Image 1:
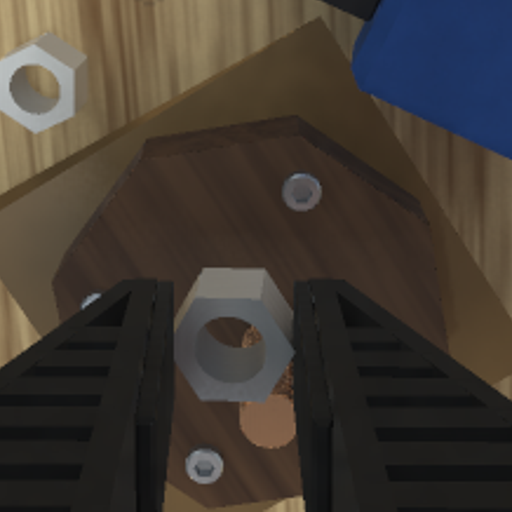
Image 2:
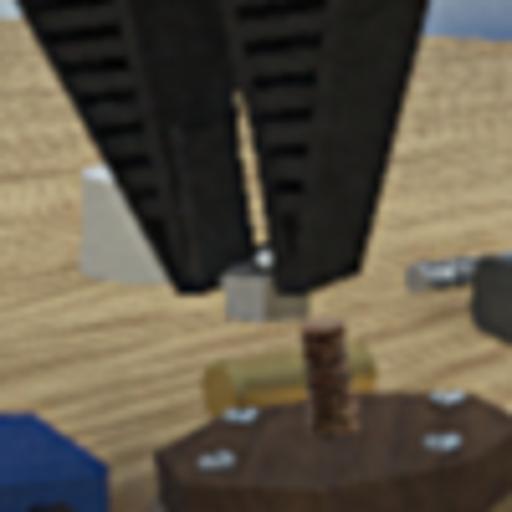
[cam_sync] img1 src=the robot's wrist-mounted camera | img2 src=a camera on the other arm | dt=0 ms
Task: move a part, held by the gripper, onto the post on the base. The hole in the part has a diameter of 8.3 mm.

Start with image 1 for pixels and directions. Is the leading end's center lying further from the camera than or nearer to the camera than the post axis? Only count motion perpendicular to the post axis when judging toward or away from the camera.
Nearer
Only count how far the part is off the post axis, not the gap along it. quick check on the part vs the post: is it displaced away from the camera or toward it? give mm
toward the camera, 17.7 mm
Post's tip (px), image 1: (269, 421)
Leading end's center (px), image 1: (236, 316)
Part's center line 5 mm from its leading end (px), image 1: (231, 340)
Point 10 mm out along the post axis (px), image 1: (271, 476)
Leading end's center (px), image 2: (269, 314)
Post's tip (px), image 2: (321, 323)
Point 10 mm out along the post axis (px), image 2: (314, 263)
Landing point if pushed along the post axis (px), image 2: (273, 350)
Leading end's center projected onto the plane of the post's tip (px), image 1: (237, 292)
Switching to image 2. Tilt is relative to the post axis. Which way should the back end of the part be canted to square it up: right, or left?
It should be canted left.
